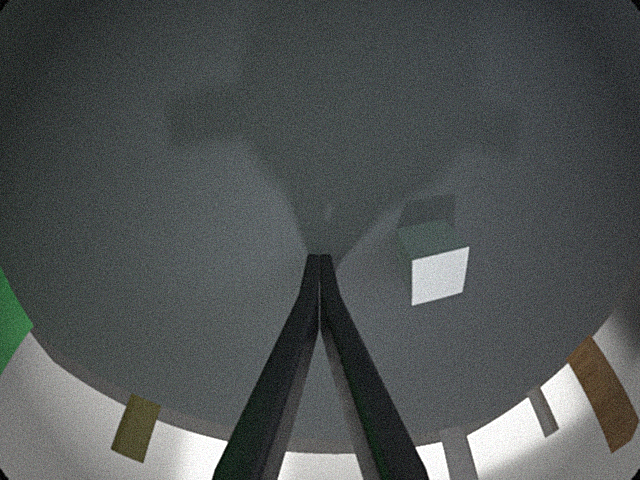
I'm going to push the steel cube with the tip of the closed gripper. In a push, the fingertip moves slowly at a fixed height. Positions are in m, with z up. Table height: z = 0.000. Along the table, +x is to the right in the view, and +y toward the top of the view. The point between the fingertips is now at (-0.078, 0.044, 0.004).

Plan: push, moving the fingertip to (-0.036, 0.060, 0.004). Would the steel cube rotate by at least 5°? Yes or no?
Yes

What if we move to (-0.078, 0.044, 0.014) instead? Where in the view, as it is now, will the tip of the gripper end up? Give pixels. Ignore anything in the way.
(319, 290)

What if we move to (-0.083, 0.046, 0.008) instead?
(306, 276)
